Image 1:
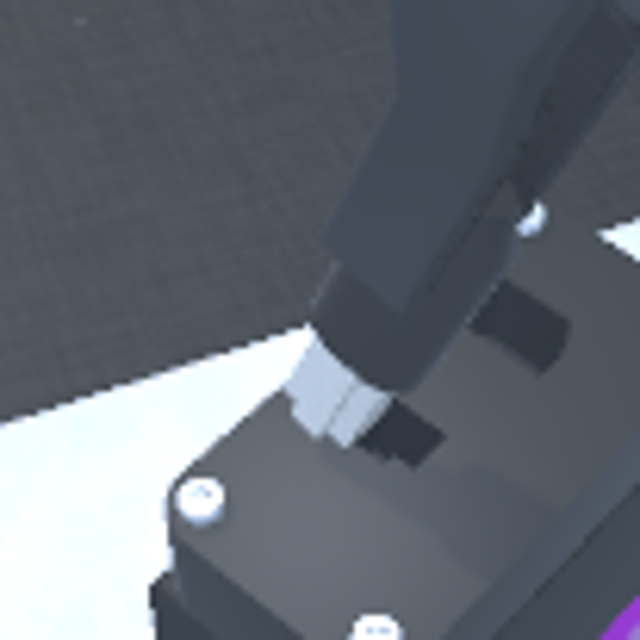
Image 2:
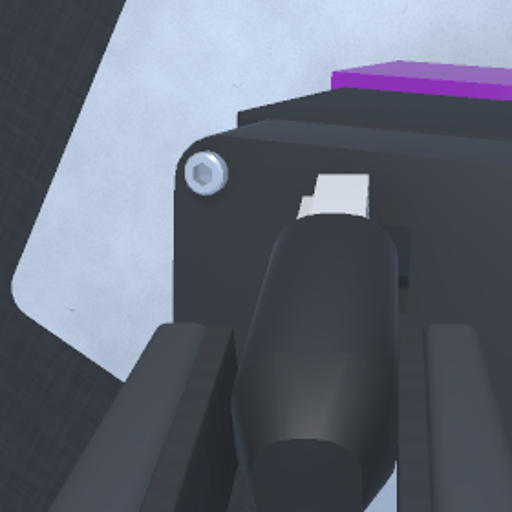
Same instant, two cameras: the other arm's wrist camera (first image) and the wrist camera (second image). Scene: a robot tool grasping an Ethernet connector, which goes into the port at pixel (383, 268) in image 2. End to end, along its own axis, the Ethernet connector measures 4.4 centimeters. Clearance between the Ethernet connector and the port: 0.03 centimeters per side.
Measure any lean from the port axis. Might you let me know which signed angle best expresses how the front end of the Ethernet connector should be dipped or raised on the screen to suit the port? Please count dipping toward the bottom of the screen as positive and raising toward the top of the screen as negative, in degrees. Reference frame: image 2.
+15°

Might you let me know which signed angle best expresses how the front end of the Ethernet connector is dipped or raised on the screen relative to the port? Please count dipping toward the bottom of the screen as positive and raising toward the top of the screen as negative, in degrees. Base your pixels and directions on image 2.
-15°

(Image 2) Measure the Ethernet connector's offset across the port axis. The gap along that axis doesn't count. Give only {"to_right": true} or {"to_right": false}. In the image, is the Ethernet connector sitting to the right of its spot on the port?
{"to_right": false}

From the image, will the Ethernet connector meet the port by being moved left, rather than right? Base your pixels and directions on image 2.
No

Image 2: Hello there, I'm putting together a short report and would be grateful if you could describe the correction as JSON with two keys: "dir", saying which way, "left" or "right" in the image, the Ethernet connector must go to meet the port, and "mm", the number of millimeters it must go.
{"dir": "right", "mm": 4.7}

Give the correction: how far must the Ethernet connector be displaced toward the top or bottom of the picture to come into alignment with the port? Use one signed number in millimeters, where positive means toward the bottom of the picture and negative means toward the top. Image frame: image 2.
+8.1 mm

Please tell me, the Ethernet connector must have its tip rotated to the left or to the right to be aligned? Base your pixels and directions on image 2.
To the right.

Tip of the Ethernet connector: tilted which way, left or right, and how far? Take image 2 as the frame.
14° to the left

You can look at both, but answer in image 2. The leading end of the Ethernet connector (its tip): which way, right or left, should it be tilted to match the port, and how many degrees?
Right, 14°
